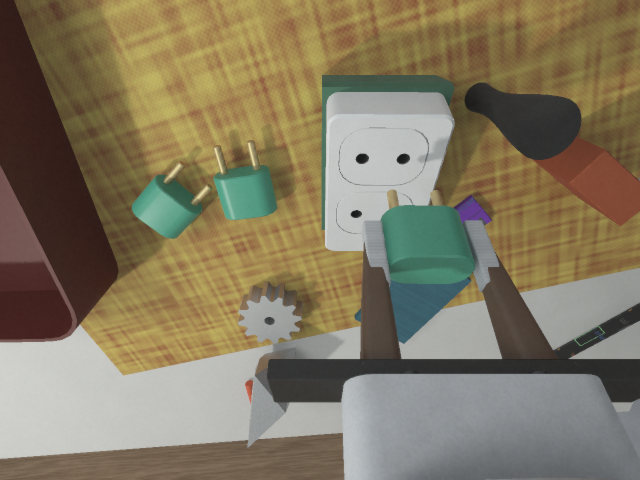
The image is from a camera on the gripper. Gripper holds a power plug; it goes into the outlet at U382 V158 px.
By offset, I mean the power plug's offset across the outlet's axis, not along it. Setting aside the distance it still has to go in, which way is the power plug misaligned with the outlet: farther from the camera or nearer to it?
Farther

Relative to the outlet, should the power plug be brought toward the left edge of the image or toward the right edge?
It should be brought toward the left edge.
